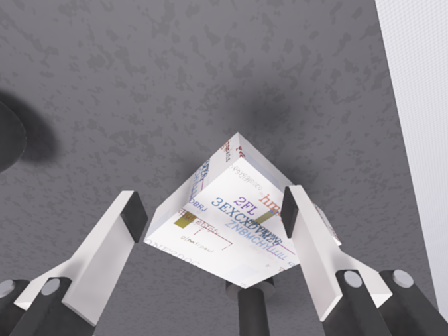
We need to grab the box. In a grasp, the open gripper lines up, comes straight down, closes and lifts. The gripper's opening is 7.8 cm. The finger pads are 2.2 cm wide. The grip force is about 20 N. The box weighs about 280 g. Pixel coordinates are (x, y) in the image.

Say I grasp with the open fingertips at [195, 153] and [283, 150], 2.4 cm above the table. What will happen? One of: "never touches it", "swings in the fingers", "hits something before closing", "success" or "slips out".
slips out
